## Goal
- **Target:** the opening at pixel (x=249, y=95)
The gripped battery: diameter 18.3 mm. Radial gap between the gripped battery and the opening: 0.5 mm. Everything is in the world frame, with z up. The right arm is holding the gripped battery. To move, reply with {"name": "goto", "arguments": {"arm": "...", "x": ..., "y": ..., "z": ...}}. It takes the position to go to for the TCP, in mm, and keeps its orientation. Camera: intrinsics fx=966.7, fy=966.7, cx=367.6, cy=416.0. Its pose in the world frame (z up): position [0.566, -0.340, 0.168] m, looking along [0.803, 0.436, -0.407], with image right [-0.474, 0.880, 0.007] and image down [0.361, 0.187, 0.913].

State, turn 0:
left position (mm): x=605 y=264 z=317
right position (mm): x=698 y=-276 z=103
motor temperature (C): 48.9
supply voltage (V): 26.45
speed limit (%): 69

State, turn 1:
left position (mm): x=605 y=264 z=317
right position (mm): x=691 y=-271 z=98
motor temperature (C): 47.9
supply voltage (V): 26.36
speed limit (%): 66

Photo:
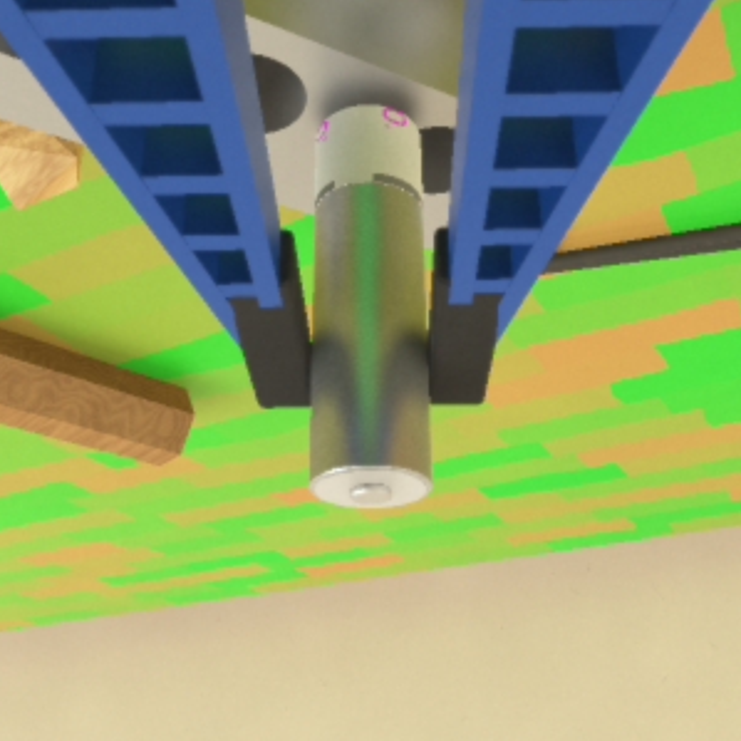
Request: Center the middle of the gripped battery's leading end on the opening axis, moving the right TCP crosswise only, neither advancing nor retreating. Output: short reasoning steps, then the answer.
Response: Now at x=691 y=-271 z=98
Move by x=2 y=-21 z=0
x: 691 + 2 = 693
y: -271 - 21 = -292
z: 98 + 0 = 98
Final answer: {"name": "goto", "arguments": {"arm": "right", "x": 693, "y": -292, "z": 98}}
